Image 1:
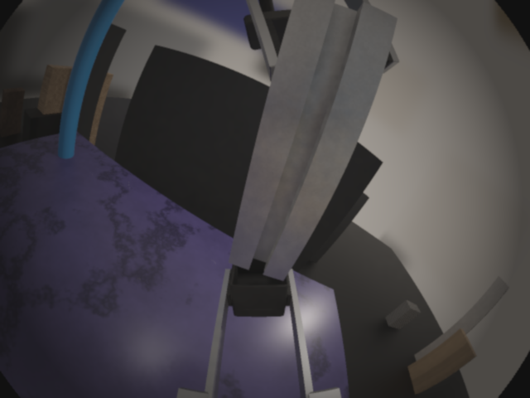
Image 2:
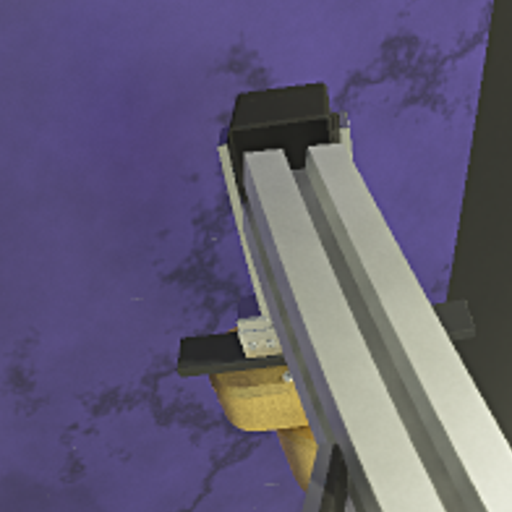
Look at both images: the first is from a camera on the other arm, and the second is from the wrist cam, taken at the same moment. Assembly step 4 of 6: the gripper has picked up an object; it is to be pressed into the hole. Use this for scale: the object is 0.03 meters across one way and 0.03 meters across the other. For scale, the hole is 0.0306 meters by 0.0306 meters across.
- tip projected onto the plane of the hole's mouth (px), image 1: (261,267)
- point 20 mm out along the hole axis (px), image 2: (284,199)
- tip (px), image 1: (262,251)
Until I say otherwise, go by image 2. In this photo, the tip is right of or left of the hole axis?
right
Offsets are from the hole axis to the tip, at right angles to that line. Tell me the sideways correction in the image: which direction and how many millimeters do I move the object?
Left, 2 mm
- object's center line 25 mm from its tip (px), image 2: (314,244)
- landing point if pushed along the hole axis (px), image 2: (291,168)
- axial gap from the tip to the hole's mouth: 12 mm
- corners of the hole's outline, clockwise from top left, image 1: (236,251), (281,251), (287,284), (230,284)
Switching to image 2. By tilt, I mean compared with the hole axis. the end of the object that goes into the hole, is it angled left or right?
left
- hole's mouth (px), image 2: (285,167)
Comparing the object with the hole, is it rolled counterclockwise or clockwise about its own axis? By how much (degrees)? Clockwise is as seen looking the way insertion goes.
clockwise, 12°
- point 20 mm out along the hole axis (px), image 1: (258,239)
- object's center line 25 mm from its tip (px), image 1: (274,219)
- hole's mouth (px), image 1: (258,267)
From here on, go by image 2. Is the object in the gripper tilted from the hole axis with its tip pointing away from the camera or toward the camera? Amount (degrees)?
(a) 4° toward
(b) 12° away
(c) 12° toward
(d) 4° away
c
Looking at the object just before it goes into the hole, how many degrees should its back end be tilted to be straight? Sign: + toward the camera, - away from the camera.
+12°
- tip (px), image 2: (290,186)
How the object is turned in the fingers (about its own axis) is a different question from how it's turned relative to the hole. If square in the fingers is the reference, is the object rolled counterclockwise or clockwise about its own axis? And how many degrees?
clockwise, 15°
